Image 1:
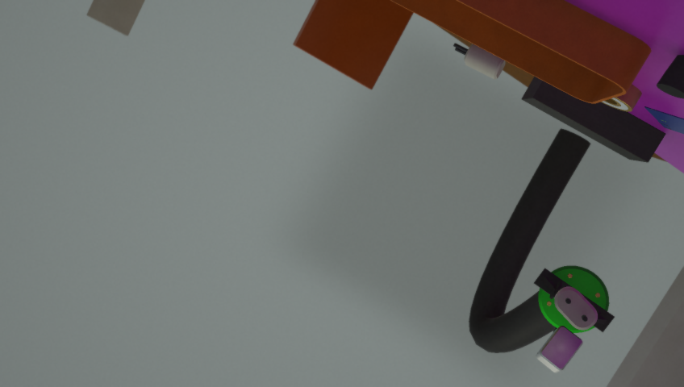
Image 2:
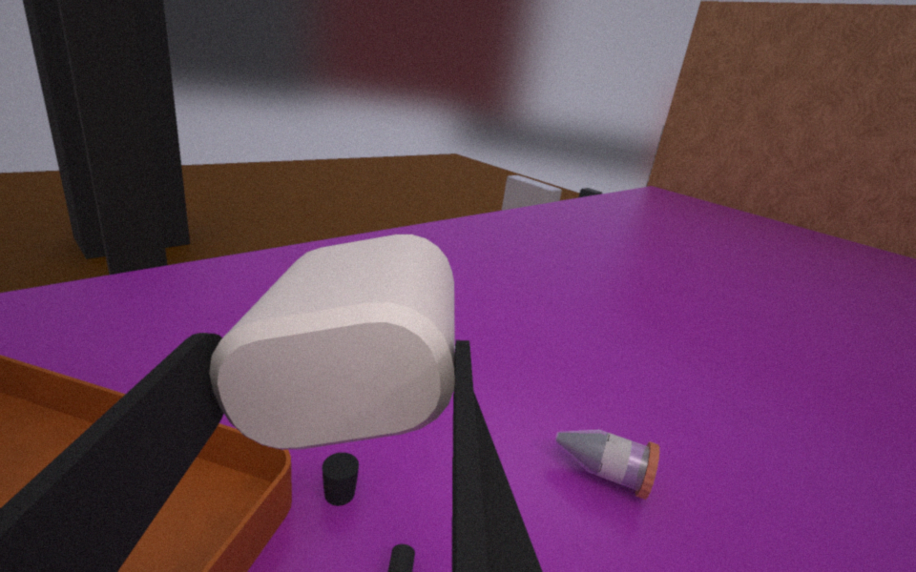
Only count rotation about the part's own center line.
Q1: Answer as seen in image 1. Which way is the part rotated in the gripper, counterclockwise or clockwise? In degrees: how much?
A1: clockwise, 12°

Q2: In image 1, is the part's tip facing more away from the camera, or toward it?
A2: toward
